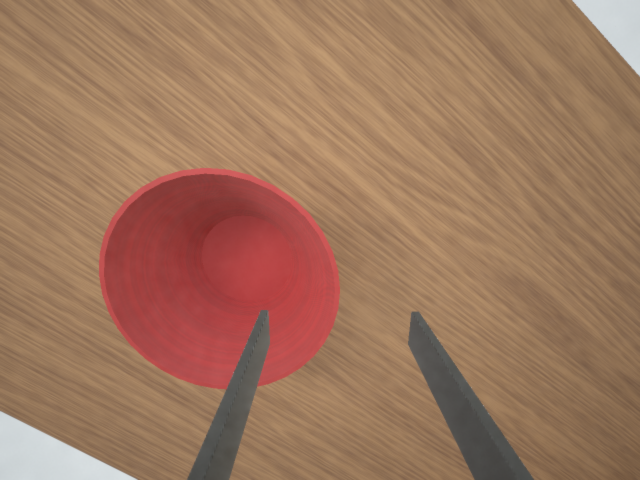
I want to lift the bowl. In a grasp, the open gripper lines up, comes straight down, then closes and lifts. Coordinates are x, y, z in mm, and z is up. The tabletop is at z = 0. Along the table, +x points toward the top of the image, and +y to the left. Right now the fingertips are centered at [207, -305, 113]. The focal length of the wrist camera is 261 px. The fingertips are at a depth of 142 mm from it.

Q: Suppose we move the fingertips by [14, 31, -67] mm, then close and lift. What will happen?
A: It swings in the fingers, since they grip too far from its center of mass.
